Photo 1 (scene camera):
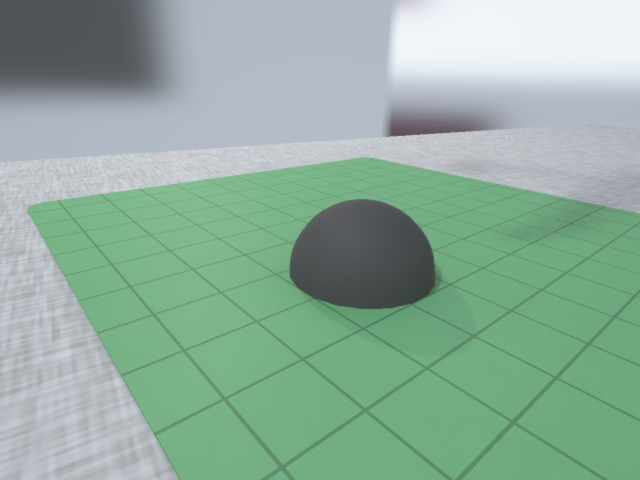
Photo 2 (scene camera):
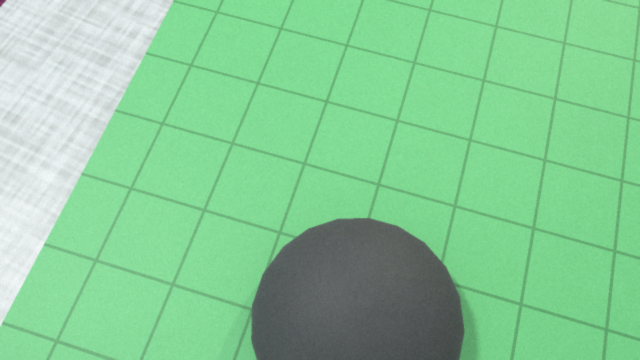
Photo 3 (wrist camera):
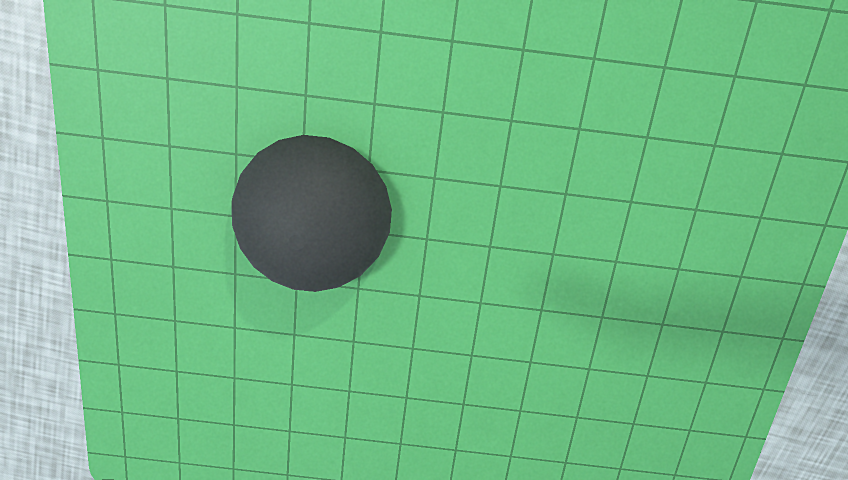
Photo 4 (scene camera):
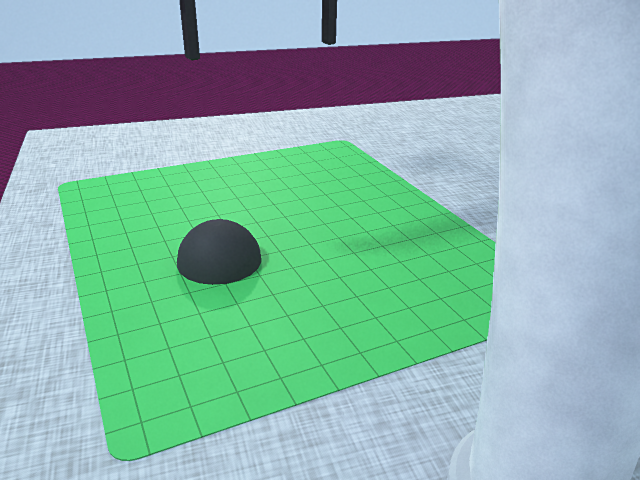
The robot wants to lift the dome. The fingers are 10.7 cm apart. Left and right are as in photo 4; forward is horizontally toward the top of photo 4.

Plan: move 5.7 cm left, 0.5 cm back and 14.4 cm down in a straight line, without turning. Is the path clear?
Yes.
